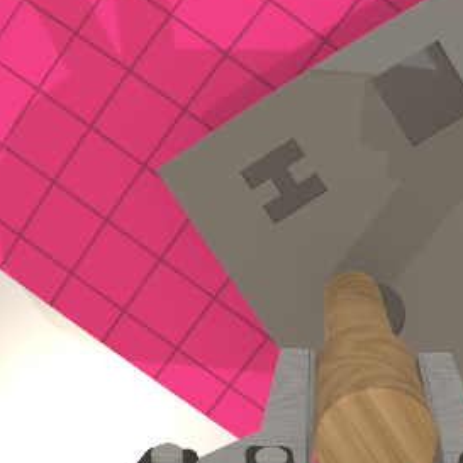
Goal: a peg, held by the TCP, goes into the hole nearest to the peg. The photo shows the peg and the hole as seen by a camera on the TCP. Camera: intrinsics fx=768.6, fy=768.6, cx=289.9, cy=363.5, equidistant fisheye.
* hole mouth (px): [371, 315]
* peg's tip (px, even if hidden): [352, 297]
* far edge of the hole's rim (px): [380, 347]
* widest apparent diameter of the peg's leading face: 47 px
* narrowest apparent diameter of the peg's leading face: 46 px
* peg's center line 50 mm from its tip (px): [362, 360]
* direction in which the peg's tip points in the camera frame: [0.04, -0.33, 0.94]
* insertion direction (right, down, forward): [0.01, -0.33, 0.94]
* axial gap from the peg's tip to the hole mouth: 0.004 m
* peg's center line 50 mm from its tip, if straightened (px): [369, 360]
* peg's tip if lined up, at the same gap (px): [372, 319]
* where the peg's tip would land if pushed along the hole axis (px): [351, 293]

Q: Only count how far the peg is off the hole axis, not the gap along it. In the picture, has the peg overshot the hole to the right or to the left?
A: It has overshot to the left.

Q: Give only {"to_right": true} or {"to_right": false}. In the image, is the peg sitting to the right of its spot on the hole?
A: {"to_right": false}

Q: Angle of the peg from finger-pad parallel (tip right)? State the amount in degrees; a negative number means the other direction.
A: 0

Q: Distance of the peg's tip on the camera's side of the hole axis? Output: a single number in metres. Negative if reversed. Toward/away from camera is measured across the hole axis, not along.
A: +0.007

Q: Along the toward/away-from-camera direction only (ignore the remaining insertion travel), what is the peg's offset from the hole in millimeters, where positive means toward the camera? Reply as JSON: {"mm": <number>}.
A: {"mm": 7}
